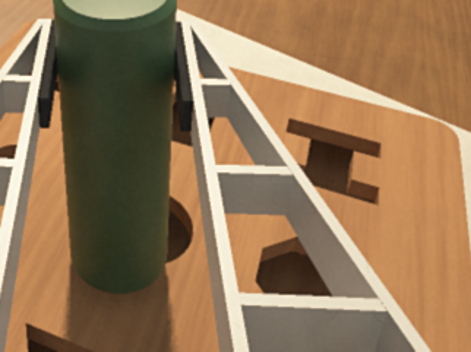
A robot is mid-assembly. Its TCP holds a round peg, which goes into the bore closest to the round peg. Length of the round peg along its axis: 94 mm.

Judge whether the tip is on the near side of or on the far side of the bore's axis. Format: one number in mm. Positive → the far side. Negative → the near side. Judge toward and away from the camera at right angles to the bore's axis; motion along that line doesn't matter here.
-16.2

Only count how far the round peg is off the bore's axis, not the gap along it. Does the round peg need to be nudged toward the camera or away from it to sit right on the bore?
Away from it

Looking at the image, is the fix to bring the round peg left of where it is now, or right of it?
The fix is to bring it right.

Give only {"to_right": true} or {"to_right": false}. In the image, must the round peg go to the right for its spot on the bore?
{"to_right": true}

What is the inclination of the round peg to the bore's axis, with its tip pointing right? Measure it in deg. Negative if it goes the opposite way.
4

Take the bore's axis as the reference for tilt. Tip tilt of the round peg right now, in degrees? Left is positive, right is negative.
-4°
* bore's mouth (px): (143, 223)
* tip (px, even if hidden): (118, 255)
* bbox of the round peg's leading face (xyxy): [77, 223, 160, 292]
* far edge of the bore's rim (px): (146, 187)
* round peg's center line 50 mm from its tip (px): (116, 131)
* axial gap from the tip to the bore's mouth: 2.5 mm
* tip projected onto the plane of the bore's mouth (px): (117, 261)
